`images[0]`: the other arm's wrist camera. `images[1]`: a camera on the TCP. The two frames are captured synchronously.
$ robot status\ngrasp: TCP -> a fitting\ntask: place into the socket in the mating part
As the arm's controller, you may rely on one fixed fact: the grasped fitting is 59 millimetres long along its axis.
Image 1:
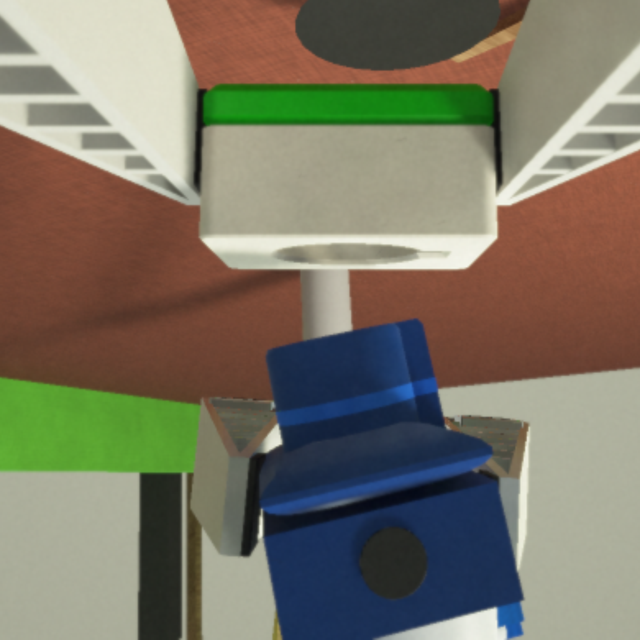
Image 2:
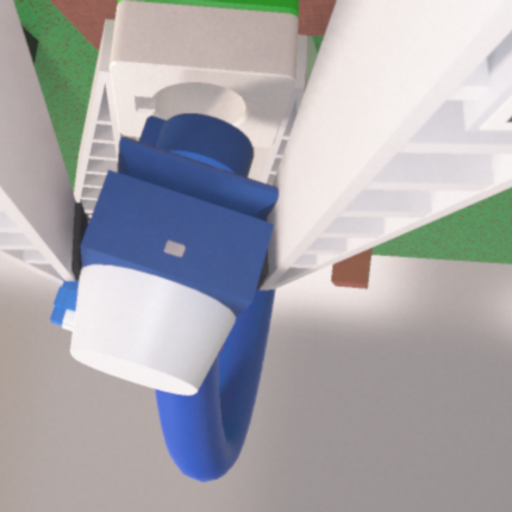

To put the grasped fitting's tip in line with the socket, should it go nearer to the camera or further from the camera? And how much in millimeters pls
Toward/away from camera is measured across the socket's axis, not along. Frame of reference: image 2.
8.7 mm further
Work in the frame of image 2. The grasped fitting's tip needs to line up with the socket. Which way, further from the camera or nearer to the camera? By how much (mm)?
8.7 mm further
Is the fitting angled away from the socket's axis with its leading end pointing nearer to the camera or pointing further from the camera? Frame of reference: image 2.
Further
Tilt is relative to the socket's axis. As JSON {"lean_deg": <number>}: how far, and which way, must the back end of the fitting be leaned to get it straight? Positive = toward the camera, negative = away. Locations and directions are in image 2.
{"lean_deg": -1.9}
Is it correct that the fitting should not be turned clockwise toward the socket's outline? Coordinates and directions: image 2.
Yes
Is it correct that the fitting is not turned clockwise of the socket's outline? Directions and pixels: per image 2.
No
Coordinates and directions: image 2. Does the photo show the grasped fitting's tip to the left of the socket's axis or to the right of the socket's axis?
Right
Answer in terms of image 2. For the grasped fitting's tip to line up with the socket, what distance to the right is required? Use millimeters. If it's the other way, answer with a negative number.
-3.0
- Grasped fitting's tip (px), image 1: (331, 336)
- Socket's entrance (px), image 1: (348, 255)
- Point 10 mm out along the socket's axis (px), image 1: (348, 315)
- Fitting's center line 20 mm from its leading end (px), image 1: (355, 453)
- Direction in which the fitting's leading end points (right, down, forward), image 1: [-0.21, -0.96, 0.16]
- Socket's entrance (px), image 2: (198, 109)
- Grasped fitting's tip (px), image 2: (208, 140)
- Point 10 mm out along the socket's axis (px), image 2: (195, 144)
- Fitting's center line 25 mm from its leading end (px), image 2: (178, 232)
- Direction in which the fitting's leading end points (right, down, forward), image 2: [0.29, -0.92, 0.26]
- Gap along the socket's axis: 12.9 mm
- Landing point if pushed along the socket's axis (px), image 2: (212, 92)
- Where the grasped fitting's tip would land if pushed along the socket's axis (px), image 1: (331, 262)
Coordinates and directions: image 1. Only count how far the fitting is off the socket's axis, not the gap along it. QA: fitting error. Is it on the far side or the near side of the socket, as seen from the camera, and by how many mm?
Far side, 8.8 mm
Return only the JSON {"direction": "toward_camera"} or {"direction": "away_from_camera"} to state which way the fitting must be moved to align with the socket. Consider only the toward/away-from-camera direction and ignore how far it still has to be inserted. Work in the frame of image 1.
{"direction": "toward_camera"}
